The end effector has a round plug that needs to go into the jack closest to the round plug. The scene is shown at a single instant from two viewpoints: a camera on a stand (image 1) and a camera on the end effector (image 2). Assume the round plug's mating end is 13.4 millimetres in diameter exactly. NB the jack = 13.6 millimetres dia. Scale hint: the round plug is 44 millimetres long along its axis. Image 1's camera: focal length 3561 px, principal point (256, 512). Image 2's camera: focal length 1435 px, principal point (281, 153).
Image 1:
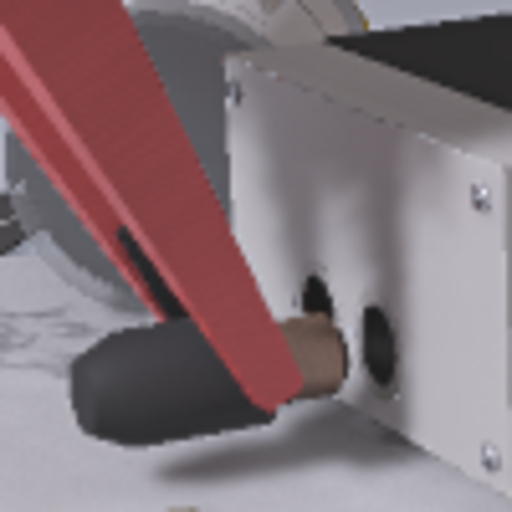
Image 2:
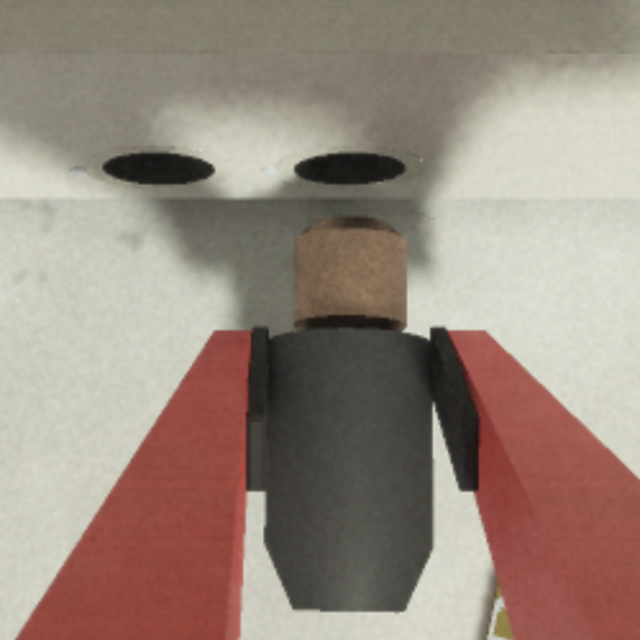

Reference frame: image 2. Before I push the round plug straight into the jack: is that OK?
Yes. It's lined up and straight, so push it straight in.
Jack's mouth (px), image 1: (377, 345)
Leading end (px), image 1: (338, 352)
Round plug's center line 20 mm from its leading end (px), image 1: (222, 372)
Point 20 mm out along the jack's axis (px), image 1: (264, 364)
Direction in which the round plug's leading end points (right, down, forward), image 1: [0.92, -0.18, 0.34]
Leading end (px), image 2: (350, 225)
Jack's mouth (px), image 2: (349, 169)
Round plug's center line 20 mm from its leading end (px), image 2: (349, 394)
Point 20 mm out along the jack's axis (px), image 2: (352, 333)
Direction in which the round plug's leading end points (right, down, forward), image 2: [0.02, -0.96, 0.29]
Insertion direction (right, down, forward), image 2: [0.00, -0.95, 0.30]
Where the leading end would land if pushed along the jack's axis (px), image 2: (349, 169)
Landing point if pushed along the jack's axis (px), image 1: (377, 345)
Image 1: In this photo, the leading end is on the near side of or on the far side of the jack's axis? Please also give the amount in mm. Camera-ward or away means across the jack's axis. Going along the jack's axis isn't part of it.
0 mm
